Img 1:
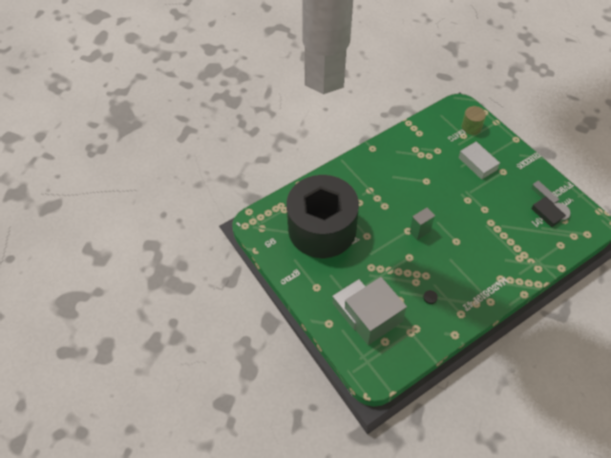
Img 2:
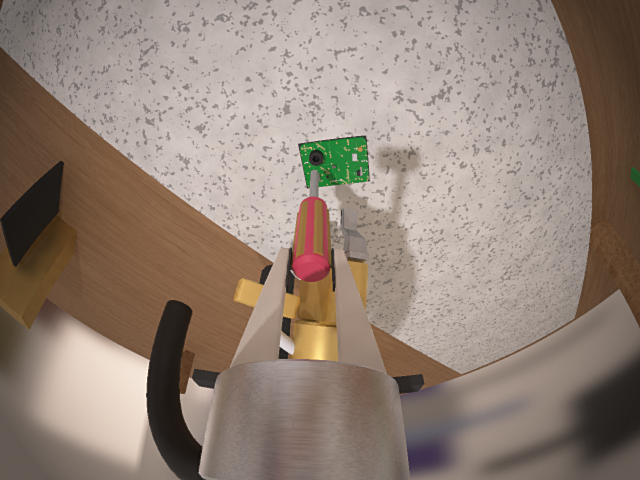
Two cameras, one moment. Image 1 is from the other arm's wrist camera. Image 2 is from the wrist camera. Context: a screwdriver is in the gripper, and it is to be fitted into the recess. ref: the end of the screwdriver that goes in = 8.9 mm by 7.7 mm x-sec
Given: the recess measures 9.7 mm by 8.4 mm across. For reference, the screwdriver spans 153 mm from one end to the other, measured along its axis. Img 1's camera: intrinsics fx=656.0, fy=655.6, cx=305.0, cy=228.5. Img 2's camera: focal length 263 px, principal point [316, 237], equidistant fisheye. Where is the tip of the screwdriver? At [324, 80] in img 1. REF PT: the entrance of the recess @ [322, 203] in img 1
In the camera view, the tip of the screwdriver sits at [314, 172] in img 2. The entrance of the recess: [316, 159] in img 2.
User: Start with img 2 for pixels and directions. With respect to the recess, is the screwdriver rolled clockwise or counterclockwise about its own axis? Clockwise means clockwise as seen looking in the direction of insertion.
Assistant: clockwise

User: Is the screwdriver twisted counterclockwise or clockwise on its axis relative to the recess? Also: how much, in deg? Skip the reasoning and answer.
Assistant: clockwise, 10°

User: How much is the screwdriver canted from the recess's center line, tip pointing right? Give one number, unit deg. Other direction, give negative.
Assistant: -1

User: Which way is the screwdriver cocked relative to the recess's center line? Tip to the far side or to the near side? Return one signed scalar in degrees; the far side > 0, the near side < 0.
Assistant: 1

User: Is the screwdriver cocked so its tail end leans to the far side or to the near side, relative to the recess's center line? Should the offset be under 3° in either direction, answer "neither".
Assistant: neither

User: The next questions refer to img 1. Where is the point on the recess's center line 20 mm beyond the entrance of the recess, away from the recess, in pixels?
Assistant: [323, 150]

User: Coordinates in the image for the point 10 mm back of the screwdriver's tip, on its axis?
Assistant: [326, 39]

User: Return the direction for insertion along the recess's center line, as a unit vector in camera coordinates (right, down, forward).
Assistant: [0.01, 0.55, 0.83]

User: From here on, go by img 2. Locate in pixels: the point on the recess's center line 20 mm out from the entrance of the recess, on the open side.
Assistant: [315, 165]

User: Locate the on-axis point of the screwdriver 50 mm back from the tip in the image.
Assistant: [313, 194]

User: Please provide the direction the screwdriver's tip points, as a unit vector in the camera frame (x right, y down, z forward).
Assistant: [0.01, -0.61, 0.79]

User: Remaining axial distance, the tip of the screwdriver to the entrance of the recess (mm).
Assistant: 41.5 mm

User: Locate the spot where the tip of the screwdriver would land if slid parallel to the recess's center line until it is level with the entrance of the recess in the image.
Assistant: [316, 159]

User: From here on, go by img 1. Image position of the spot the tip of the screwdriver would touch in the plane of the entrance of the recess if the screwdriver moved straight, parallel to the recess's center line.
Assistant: [323, 203]
